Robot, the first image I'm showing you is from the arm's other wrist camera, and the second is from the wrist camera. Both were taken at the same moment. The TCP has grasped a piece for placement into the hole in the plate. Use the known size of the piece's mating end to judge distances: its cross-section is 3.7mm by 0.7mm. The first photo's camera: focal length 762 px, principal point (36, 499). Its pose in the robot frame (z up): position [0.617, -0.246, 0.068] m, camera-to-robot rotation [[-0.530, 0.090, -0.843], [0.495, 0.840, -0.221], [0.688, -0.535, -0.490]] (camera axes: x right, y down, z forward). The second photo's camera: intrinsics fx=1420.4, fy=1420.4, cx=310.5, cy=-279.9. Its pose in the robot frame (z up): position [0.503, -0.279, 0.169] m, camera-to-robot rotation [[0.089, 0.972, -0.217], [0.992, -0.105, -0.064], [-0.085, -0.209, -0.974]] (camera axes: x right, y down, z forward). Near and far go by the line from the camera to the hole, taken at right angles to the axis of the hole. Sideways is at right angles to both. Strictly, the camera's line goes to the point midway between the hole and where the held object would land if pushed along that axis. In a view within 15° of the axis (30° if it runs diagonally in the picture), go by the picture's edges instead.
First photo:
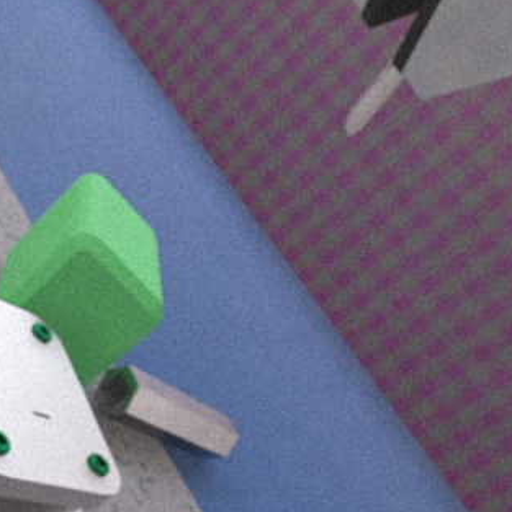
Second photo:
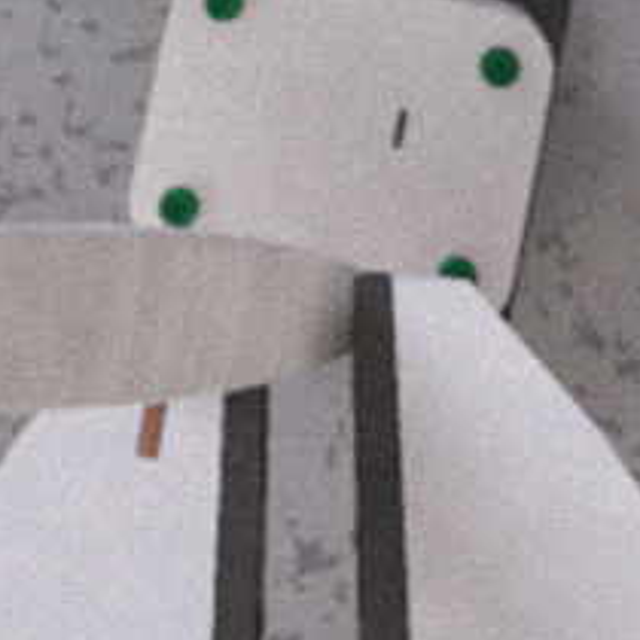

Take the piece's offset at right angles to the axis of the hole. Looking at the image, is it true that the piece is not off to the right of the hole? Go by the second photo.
No
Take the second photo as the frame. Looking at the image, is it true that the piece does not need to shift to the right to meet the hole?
Yes
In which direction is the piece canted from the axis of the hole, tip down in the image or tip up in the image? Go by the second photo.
Down
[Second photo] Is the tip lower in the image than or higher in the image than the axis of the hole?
Lower
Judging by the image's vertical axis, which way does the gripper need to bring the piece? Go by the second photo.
Up
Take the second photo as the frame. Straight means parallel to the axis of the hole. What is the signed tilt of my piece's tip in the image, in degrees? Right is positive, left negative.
15°
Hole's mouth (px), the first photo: (41, 415)
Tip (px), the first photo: (345, 131)
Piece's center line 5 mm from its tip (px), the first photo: (377, 93)
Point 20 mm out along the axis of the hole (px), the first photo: (128, 330)
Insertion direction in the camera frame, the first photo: [-0.62, 0.55, 0.56]
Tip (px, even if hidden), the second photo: (394, 307)
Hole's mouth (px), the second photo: (400, 128)
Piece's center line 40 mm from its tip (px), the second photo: (78, 314)
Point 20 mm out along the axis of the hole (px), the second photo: (390, 167)
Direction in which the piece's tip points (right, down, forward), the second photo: [0.36, 0.35, 0.86]
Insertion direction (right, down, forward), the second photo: [0.11, 0.11, 0.99]
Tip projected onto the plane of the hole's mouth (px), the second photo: (420, 146)
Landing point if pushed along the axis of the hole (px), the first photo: (41, 425)
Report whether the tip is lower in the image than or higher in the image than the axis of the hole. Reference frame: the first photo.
Lower
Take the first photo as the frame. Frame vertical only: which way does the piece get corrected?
Toward the top
